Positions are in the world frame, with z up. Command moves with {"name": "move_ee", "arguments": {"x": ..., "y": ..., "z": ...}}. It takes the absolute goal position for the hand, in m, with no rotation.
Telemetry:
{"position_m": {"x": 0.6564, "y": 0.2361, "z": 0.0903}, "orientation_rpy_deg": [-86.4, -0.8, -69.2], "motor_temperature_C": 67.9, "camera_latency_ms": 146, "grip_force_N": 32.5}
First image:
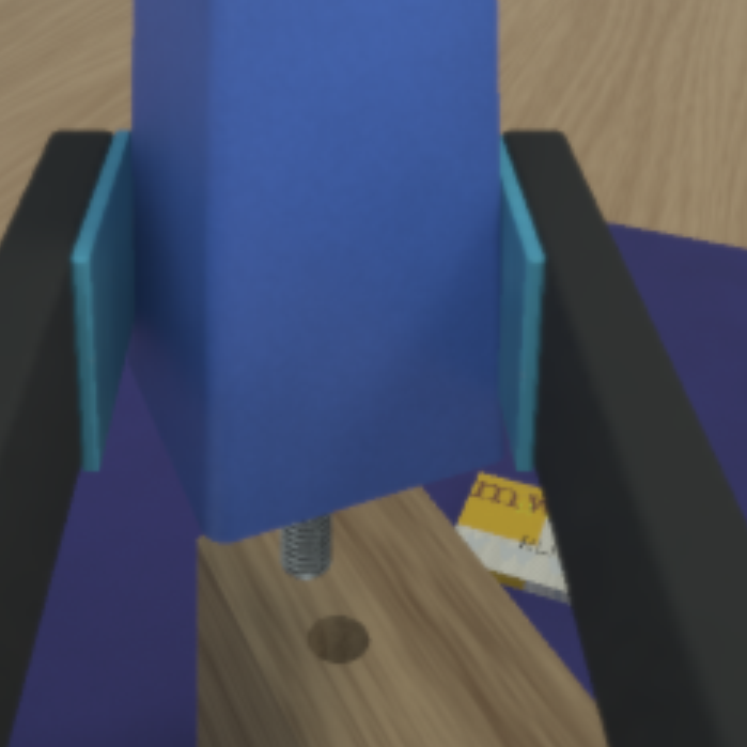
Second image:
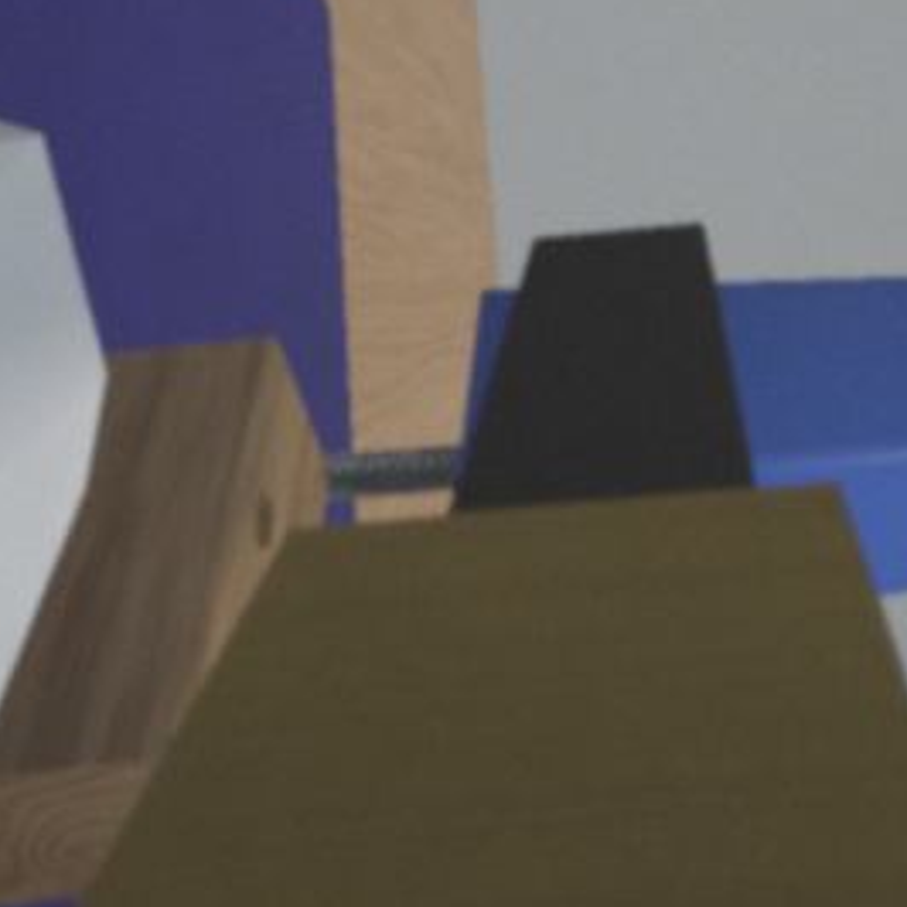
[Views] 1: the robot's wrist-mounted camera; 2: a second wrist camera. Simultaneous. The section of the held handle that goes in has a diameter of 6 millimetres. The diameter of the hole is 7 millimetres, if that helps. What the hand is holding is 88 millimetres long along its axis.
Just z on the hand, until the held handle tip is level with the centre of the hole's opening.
{"name": "move_ee", "arguments": {"x": 0.6564, "y": 0.2361, "z": 0.0821}}

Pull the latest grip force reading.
32.5 N

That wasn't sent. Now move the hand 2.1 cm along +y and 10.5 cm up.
{"name": "move_ee", "arguments": {"x": 0.6564, "y": 0.2571, "z": 0.1953}}
